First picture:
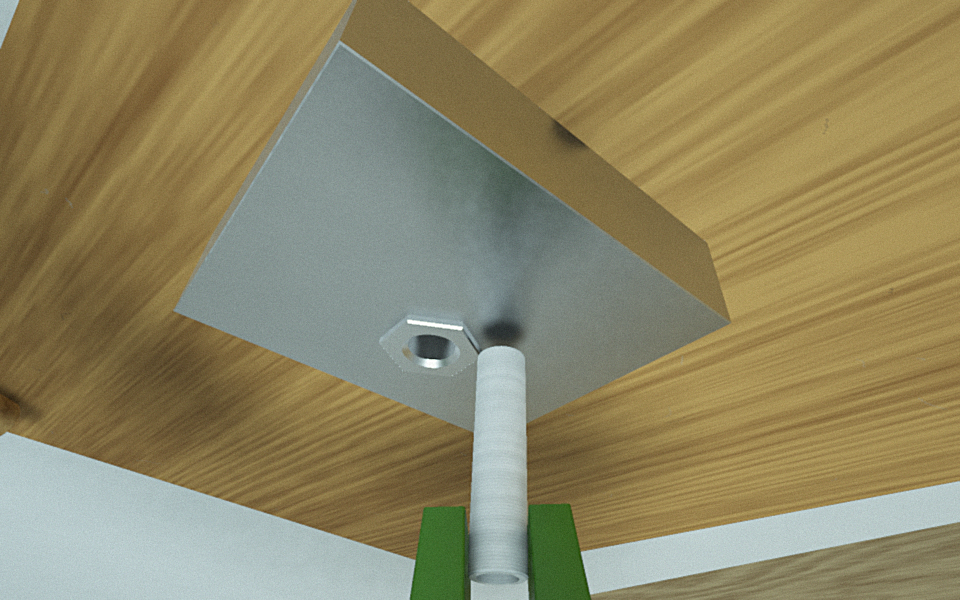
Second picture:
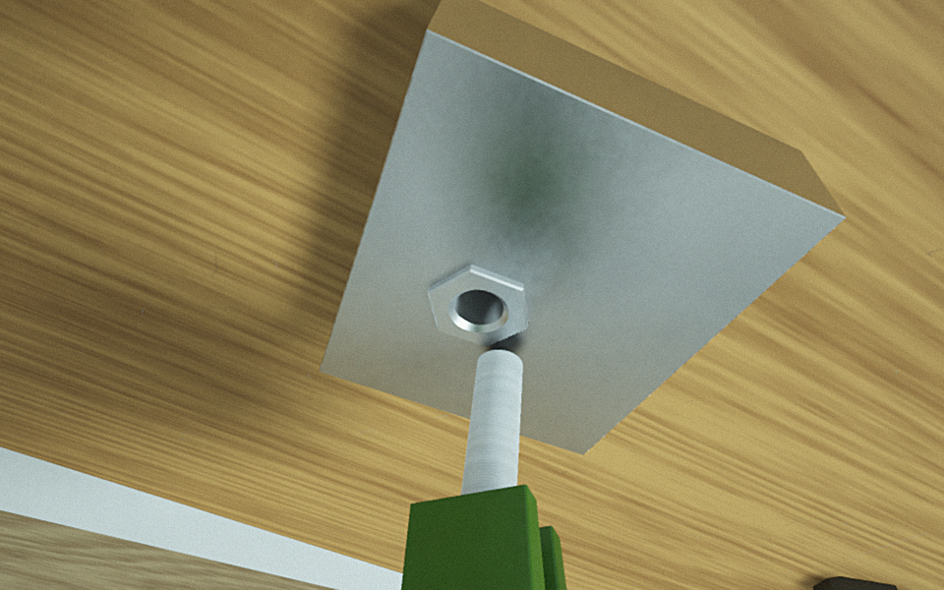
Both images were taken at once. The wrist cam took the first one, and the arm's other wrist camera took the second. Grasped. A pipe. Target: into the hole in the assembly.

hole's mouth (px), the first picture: (430, 351)
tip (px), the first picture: (501, 359)
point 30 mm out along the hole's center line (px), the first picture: (415, 471)
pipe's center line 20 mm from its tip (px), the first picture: (500, 437)
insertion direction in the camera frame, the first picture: [0.05, -0.77, 0.63]
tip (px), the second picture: (500, 364)
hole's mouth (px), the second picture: (478, 311)
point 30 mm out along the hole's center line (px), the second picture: (463, 422)
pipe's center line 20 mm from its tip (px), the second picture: (493, 435)
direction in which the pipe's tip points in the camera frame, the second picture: [0.11, -0.69, 0.72]
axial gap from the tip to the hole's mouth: 1.9 mm
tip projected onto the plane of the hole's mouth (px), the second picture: (500, 358)
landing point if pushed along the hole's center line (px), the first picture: (501, 353)
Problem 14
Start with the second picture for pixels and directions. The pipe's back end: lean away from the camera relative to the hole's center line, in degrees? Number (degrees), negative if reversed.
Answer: +0.5
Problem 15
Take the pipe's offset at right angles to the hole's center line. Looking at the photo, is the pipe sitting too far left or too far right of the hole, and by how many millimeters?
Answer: Too far right, 6.5 mm
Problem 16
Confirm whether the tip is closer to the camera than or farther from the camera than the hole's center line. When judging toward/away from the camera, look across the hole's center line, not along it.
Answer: farther
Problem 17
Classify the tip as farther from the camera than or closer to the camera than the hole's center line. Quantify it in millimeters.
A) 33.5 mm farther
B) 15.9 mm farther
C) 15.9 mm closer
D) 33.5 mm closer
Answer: B
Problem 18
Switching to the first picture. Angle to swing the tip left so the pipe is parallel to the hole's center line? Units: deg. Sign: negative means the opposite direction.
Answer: -0.5
